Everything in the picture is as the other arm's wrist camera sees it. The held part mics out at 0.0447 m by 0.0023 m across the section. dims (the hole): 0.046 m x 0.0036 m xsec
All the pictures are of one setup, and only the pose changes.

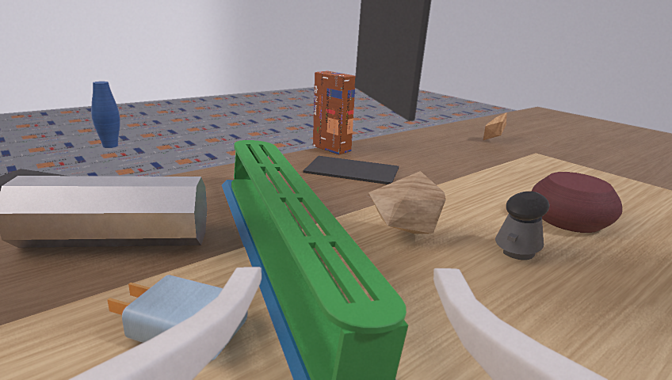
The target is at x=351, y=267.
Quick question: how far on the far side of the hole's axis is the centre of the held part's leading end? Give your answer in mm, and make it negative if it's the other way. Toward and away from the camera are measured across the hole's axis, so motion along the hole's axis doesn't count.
0

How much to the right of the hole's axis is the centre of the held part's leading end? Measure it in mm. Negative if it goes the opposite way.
0
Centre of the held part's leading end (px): x=381, y=102

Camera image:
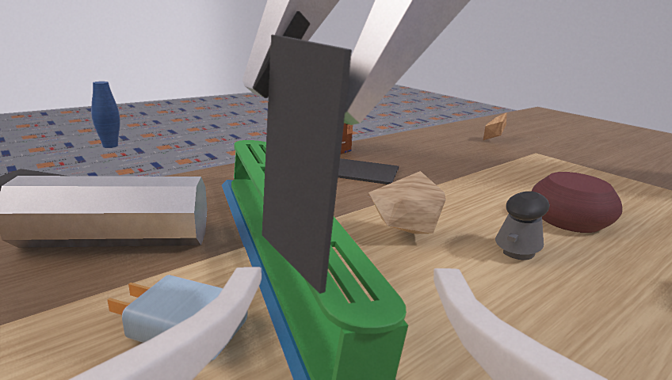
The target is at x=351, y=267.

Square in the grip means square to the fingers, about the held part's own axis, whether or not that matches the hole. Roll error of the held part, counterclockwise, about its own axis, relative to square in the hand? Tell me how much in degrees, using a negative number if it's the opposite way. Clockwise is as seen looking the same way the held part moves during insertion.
-10.9

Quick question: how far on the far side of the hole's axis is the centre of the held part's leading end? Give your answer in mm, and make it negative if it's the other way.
-17

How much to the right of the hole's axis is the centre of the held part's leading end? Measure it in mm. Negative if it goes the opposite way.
-24
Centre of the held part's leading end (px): x=290, y=261

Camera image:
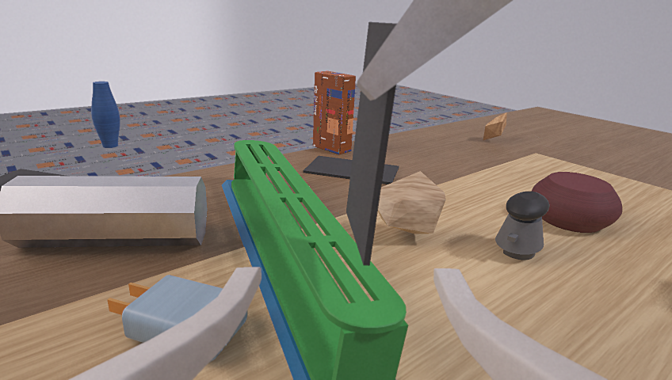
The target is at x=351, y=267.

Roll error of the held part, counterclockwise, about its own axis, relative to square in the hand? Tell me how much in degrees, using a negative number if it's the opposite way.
18.2

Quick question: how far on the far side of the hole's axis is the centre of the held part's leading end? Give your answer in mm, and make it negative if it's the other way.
-6

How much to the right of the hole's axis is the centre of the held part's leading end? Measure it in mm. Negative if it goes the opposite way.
0
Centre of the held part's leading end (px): x=356, y=235

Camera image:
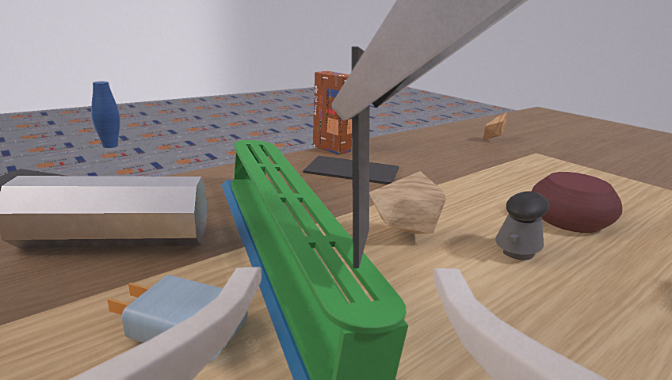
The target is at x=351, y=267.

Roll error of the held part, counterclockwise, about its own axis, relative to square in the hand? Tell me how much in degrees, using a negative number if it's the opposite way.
9.4

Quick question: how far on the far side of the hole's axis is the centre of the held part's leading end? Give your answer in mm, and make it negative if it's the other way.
4

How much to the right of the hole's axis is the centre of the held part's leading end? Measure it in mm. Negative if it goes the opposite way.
3
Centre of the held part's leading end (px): x=362, y=246

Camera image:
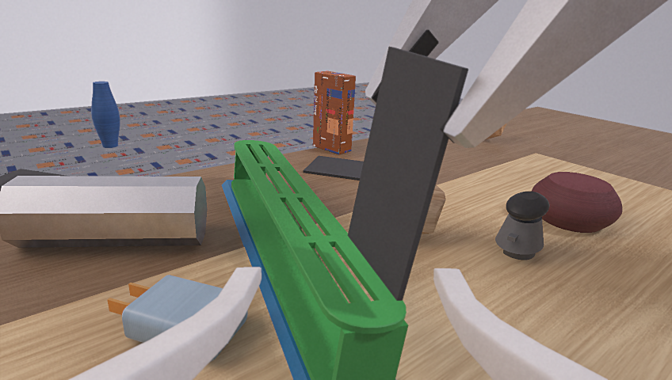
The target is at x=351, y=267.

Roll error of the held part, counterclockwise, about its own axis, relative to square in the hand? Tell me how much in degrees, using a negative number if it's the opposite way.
0.0

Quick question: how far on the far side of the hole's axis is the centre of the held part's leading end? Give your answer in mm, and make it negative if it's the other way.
-11

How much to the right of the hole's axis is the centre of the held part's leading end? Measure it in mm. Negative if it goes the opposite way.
8
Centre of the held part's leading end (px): x=371, y=264

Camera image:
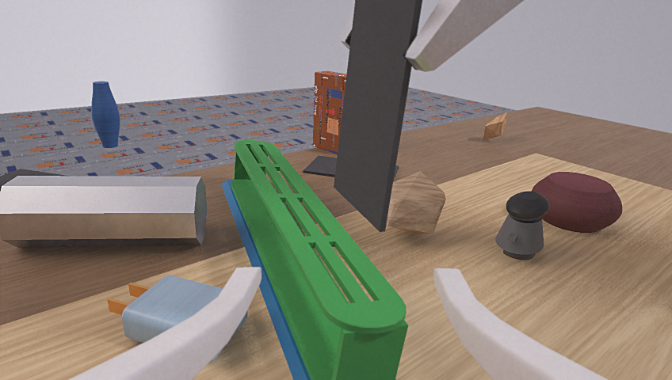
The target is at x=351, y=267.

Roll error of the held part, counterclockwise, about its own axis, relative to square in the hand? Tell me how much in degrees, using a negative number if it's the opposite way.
0.0

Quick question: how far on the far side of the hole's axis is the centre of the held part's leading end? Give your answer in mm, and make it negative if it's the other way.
-1

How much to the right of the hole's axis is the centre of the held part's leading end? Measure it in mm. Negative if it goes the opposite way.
-2
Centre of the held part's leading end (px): x=356, y=207

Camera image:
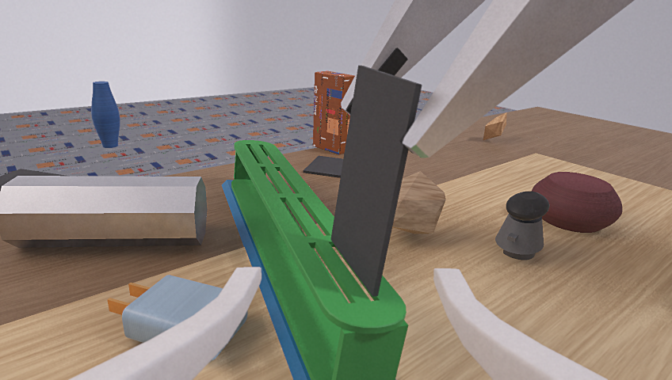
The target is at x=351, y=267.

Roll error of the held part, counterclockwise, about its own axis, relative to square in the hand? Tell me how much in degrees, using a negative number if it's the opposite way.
0.0

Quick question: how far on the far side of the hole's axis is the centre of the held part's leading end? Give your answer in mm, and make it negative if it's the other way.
0

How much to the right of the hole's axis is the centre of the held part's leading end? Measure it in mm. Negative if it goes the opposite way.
0
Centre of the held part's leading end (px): x=351, y=265

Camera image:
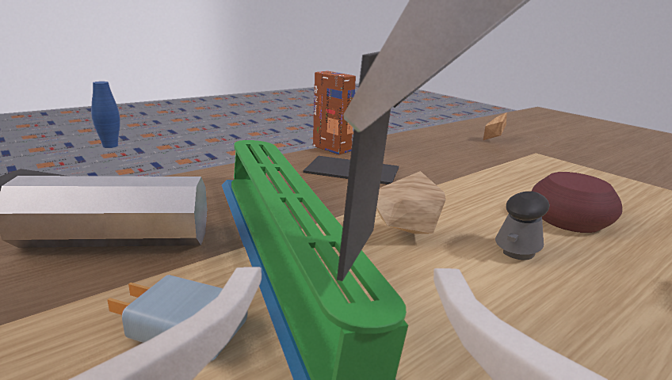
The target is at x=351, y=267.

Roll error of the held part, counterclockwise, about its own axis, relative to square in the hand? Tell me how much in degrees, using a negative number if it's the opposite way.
0.0

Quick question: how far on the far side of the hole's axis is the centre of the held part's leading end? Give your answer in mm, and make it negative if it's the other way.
-3

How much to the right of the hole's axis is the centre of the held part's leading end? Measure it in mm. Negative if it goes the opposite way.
1
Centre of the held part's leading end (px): x=357, y=252
